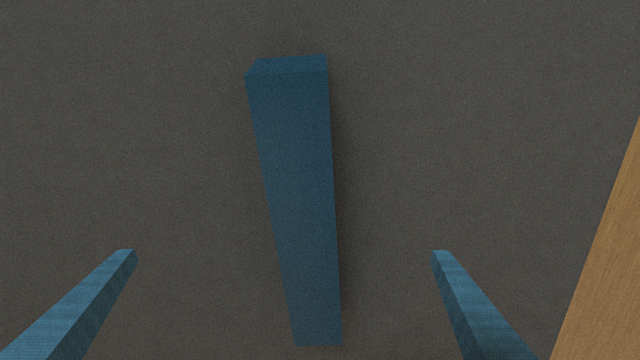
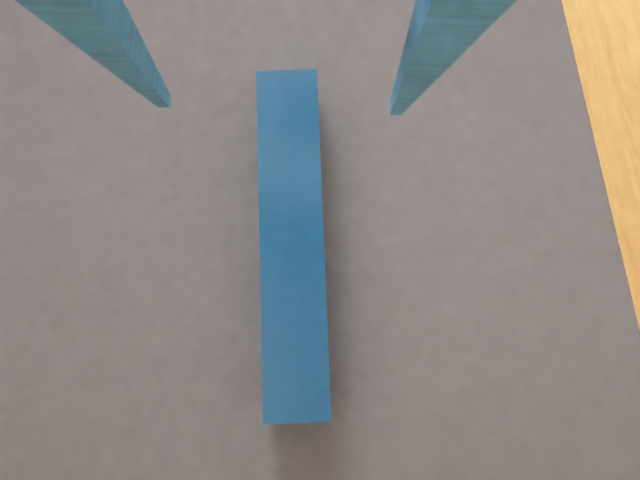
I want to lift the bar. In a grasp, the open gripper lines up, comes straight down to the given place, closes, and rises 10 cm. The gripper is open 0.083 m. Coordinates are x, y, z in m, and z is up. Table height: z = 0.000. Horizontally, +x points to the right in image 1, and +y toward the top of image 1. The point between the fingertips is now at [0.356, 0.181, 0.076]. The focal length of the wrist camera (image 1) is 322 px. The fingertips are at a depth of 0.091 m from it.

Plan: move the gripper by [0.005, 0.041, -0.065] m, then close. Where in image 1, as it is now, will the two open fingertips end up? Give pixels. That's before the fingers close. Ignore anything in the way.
[199, 56] and [413, 56]

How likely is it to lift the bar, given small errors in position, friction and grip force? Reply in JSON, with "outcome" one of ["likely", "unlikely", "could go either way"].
{"outcome": "could go either way"}

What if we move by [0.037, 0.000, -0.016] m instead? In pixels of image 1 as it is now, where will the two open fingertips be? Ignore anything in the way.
[275, 219] and [531, 220]

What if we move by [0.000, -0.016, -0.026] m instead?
[182, 235] and [403, 236]

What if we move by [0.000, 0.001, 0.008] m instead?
[119, 275] and [441, 276]

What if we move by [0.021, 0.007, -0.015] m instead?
[220, 203] and [486, 203]
